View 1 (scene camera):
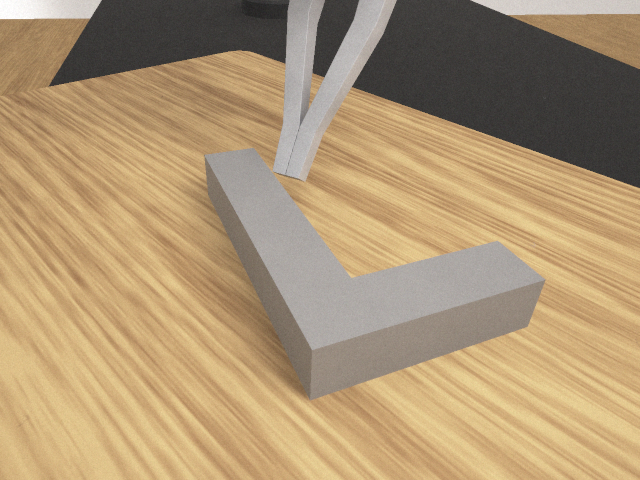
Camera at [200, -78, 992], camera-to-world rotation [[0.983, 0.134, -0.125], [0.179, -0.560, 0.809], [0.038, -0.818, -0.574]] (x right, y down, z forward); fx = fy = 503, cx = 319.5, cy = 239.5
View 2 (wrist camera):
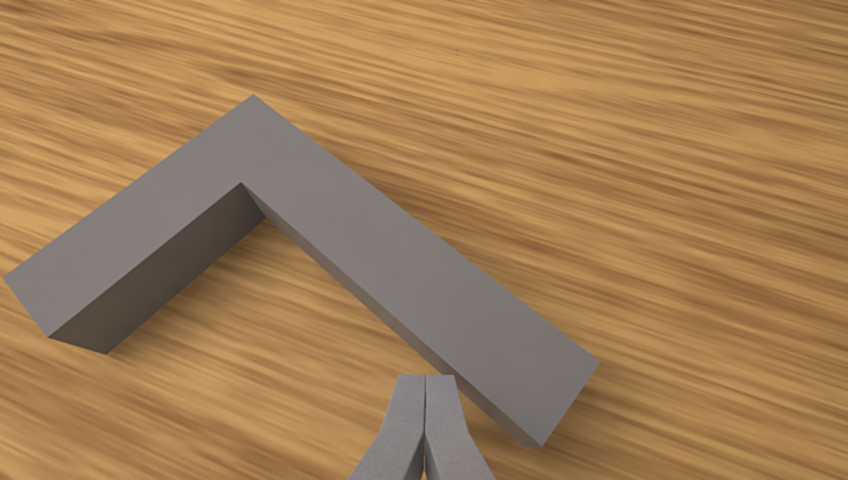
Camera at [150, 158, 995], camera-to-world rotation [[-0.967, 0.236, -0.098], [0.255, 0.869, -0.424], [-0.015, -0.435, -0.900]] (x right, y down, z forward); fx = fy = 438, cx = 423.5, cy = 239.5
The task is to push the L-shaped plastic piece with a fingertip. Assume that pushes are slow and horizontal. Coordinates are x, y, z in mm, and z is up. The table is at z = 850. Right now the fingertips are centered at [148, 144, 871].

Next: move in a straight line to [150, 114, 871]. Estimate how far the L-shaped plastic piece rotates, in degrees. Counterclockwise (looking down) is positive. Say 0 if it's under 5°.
9

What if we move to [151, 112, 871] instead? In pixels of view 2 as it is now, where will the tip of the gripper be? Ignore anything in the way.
[387, 285]
